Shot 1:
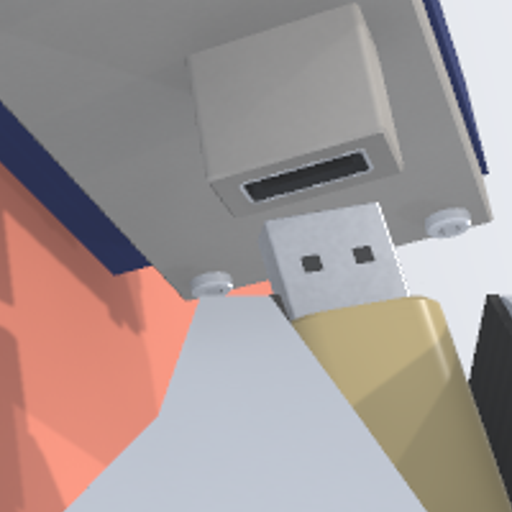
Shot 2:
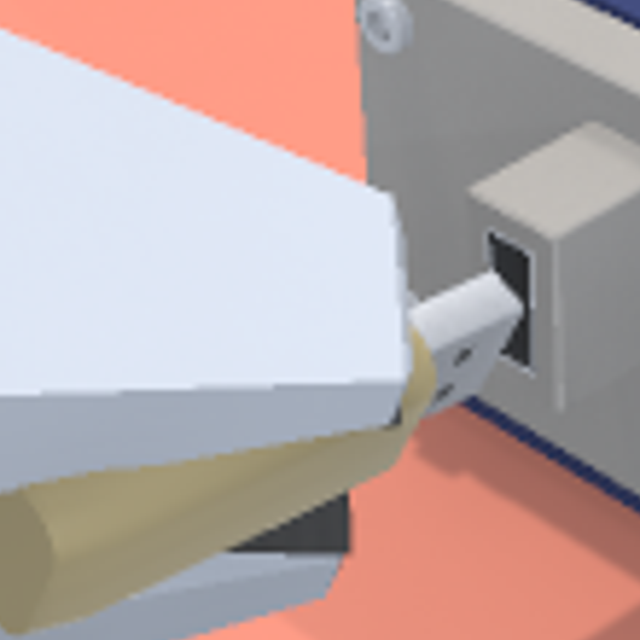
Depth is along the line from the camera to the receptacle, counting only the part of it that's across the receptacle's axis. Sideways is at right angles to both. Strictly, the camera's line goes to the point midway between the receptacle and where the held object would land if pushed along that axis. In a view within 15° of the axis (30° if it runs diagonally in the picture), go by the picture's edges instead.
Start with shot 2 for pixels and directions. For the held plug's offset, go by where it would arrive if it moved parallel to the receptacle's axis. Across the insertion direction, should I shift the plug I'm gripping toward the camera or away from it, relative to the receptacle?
I should shift it away from the camera.

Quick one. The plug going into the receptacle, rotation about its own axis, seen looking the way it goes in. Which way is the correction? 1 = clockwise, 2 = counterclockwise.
2

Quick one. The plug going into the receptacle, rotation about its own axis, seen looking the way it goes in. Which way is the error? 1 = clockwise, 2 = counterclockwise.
1

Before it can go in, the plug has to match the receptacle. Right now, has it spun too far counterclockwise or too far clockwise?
clockwise

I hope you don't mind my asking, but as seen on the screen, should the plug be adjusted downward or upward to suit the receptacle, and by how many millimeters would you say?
Upward, 1 mm

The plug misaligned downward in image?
Yes

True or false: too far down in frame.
True

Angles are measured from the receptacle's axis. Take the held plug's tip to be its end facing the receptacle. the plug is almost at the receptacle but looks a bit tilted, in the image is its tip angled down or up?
its tip is angled down.

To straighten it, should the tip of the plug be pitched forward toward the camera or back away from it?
The tip should be pitched forward toward the camera.

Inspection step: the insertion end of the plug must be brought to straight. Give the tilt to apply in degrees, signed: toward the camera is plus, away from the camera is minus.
4°
